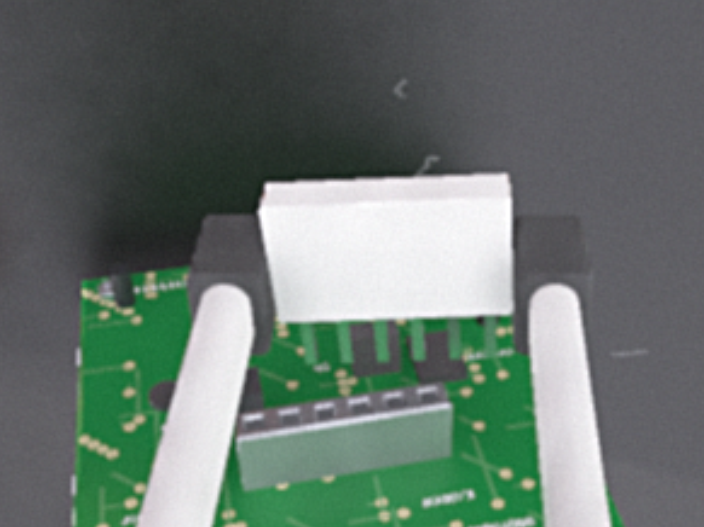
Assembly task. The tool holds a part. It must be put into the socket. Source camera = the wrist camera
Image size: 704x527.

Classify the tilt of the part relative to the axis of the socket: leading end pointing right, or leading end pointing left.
Right
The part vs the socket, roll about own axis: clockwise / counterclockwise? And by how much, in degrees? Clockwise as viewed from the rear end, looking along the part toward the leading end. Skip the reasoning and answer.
13.2° clockwise
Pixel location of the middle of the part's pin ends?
[401, 357]
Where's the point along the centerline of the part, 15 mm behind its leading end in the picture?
[393, 272]
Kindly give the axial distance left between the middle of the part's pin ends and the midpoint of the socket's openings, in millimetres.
8
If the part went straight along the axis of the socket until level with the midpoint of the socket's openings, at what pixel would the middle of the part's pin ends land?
[402, 400]
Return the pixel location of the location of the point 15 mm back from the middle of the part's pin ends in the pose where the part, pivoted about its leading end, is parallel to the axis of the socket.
[398, 271]
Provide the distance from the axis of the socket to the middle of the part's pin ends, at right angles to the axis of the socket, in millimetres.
9
